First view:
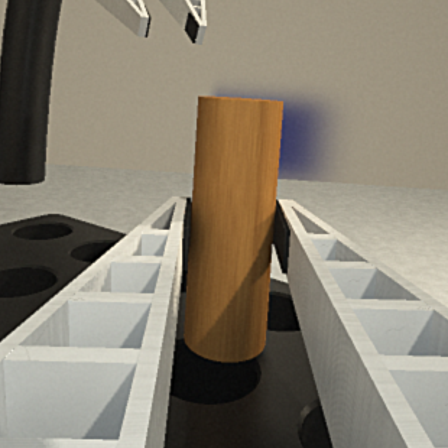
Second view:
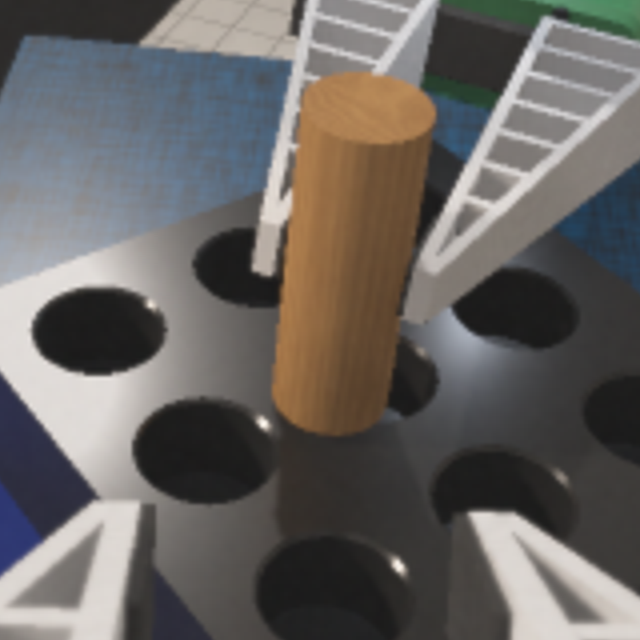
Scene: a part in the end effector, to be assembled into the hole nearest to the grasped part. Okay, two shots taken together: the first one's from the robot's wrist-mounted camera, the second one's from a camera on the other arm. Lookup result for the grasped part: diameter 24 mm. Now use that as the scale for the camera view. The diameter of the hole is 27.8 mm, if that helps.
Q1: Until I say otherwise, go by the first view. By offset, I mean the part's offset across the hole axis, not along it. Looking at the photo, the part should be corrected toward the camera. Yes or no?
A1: Yes

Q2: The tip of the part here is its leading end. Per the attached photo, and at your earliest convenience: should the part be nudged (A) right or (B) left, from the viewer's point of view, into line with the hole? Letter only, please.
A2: B
